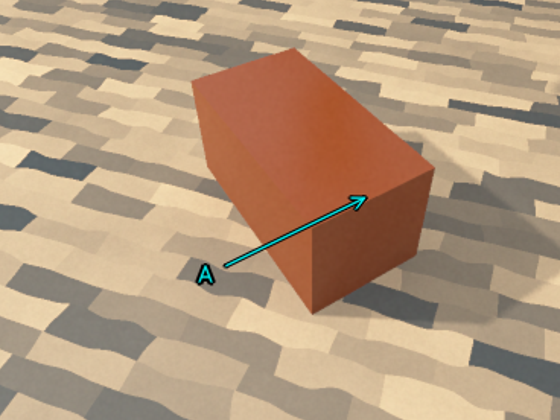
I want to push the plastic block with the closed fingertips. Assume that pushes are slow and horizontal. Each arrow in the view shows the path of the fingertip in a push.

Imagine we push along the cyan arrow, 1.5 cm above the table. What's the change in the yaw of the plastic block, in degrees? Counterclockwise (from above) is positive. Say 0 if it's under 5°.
53

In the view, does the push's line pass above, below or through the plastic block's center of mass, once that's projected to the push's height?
Below it

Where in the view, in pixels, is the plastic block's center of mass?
(302, 167)

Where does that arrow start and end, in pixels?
From (225, 265) to (364, 198)
